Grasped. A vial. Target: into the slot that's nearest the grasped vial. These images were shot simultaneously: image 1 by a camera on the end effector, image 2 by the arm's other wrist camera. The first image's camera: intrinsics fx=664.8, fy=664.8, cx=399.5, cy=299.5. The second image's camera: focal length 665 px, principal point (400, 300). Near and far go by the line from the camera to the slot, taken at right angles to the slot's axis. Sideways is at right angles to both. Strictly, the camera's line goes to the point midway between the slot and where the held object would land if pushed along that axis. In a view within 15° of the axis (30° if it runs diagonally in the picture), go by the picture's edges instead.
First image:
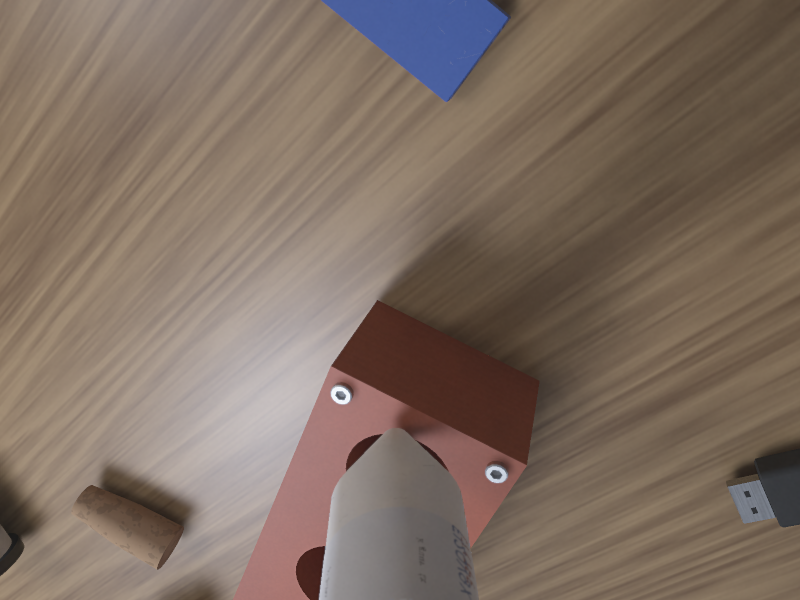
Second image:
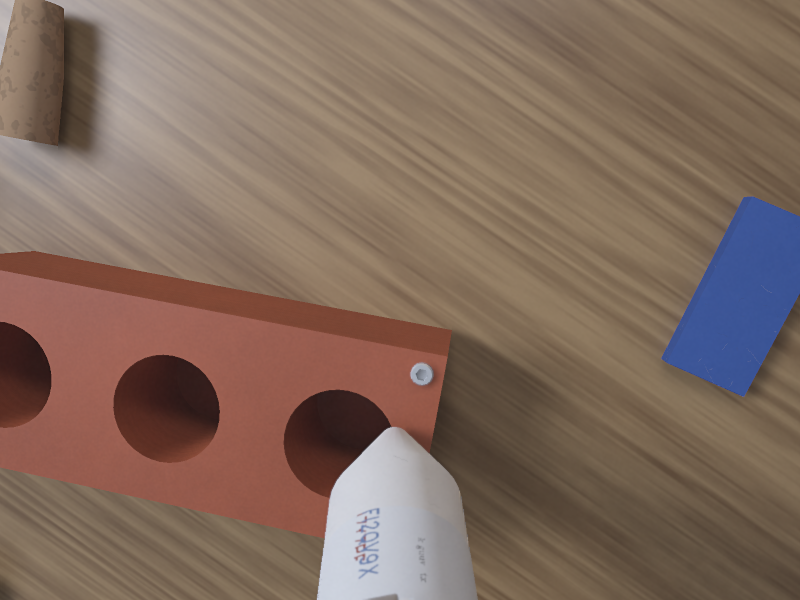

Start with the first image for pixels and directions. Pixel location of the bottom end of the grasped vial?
(395, 439)

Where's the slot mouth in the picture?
(398, 479)

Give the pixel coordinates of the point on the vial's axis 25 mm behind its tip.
(396, 505)

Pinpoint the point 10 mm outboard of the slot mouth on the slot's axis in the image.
(387, 505)

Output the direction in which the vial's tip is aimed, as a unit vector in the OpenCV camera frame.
[-0.02, -0.37, 0.93]

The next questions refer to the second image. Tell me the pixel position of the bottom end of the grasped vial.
(394, 439)

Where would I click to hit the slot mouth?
(339, 445)

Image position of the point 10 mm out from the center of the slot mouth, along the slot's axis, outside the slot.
(331, 458)

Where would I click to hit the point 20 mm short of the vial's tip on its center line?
(395, 489)

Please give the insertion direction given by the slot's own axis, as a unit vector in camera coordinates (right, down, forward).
[0.10, -0.12, 0.99]

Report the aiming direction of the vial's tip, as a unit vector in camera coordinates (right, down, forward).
[-0.02, -0.37, 0.93]

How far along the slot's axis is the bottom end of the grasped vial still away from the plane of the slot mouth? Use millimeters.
3 mm

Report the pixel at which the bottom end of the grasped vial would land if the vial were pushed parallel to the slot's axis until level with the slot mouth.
(395, 435)

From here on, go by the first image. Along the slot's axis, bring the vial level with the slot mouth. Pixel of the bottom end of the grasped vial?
(398, 433)

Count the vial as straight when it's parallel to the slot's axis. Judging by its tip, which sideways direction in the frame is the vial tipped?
Left

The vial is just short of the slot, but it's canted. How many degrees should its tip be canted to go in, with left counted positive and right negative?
-14°

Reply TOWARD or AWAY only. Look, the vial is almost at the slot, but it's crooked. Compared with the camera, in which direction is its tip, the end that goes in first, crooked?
AWAY

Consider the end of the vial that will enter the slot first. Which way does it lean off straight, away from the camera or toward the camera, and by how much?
Away from the camera, 9°

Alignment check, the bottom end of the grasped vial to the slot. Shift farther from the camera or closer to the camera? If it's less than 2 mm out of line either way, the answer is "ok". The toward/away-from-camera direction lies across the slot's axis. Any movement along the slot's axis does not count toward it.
farther

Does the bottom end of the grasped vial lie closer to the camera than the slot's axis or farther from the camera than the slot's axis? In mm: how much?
14 mm closer
